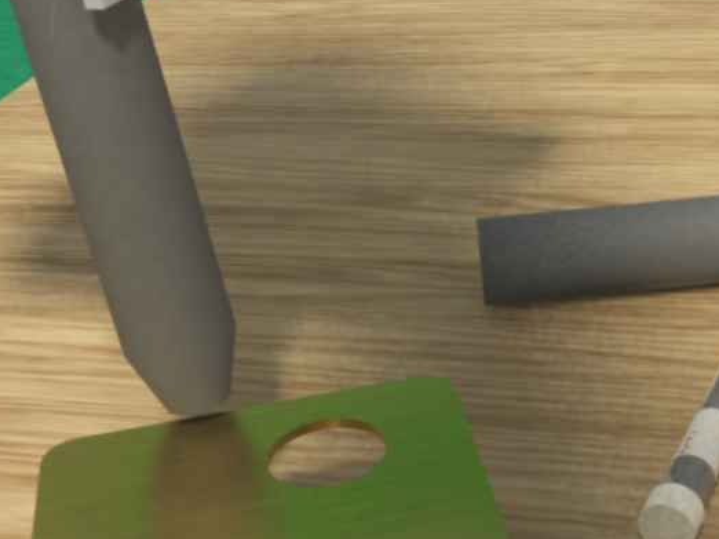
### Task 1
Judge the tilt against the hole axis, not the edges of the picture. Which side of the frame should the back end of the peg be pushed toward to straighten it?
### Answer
Right
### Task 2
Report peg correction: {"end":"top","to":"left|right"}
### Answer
{"end":"top","to":"right"}
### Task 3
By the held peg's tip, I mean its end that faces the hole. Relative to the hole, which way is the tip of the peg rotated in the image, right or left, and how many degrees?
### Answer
Right, 5 degrees
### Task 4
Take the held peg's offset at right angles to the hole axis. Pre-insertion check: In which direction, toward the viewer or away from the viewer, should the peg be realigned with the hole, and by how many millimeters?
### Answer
Toward the viewer, 24.1 mm
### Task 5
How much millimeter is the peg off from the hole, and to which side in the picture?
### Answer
22.5 mm to the left
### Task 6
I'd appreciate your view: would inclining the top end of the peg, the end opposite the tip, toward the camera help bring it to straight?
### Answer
Yes
